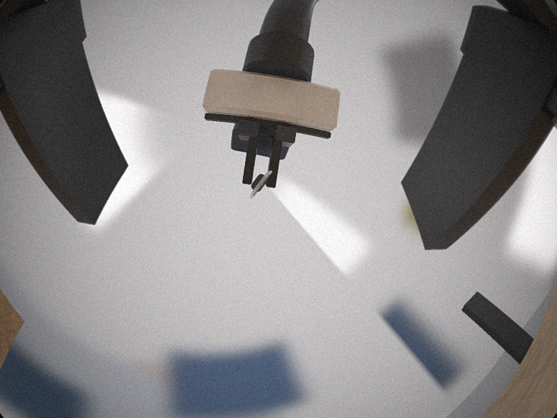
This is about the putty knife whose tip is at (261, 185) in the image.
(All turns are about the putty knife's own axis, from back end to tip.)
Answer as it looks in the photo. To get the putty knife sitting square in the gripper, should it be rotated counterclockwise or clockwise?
Counterclockwise
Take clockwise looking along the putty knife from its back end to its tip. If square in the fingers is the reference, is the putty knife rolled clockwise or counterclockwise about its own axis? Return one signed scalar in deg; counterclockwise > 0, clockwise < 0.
29
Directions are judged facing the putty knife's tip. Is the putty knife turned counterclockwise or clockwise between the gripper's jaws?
Clockwise
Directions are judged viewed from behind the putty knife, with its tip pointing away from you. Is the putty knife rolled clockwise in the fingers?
No
